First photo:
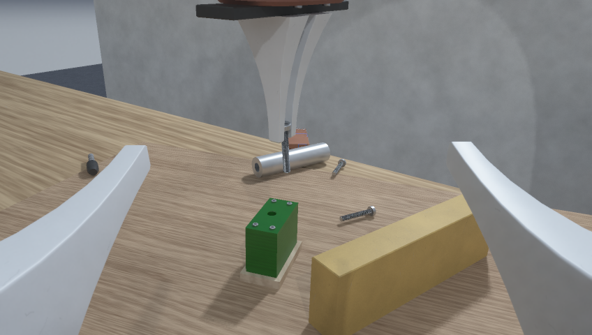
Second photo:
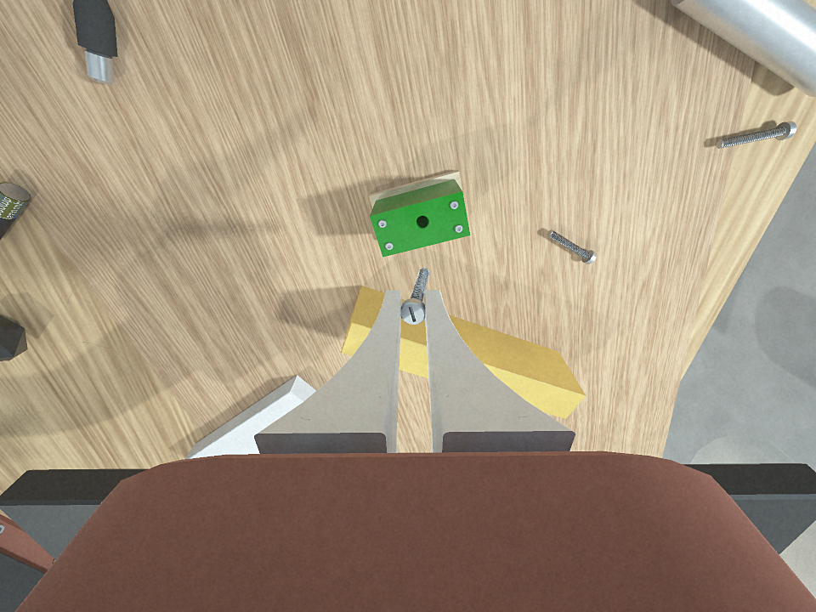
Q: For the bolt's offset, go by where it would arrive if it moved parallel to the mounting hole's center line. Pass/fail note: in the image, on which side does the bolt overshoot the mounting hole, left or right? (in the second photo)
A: Left
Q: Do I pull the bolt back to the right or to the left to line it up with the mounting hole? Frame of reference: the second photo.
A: right
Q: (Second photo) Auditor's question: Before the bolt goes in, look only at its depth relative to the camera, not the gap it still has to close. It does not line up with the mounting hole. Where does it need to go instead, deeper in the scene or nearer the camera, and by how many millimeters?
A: Nearer the camera, 12 mm
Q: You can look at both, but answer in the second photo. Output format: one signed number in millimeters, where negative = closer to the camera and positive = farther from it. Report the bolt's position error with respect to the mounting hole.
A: 12
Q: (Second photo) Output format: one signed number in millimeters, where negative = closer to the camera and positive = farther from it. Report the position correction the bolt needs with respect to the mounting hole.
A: -12
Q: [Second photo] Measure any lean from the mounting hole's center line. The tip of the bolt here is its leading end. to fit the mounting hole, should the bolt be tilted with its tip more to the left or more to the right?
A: left
